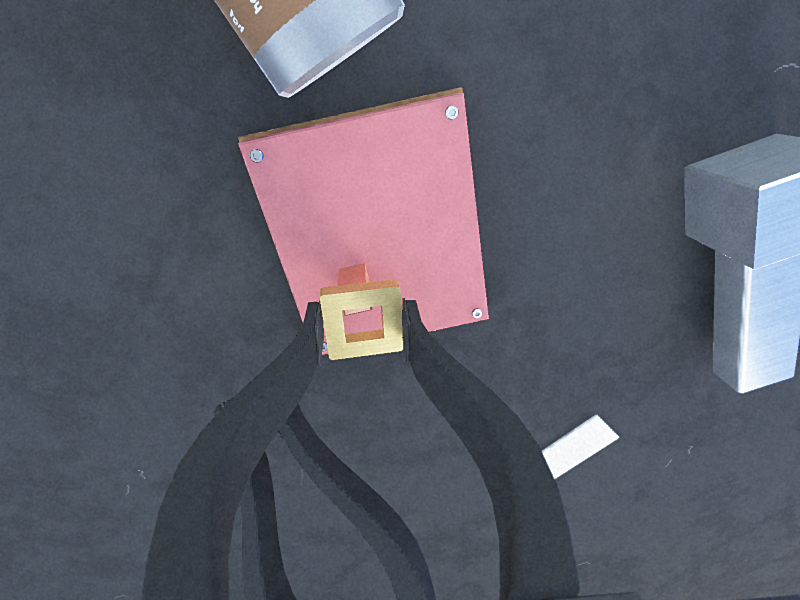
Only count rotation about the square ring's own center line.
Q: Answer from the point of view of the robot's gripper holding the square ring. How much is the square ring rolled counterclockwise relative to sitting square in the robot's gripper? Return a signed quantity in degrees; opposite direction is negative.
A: 4
